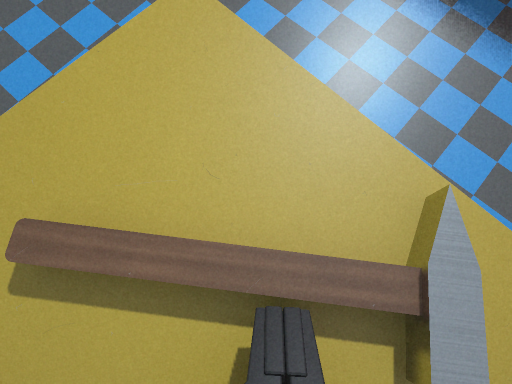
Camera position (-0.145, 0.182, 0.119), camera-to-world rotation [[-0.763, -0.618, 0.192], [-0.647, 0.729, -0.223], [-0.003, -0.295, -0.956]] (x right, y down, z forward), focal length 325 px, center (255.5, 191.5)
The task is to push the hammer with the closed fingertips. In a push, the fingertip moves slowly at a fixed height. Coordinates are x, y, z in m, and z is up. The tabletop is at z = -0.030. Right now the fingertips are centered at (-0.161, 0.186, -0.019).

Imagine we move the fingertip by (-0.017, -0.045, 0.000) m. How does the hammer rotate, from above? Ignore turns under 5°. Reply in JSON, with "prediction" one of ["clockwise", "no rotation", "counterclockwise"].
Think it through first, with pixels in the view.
The push goes from (280, 326) to (380, 265).
In the view, it goes mostly right.
The center of mass is at (412, 297).
The push's line passes above the center of mass.
Pushing right, above the center of mass, turns it clockwise.
Answer: {"prediction": "clockwise"}

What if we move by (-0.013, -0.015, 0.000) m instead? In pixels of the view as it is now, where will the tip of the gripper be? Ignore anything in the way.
(330, 318)
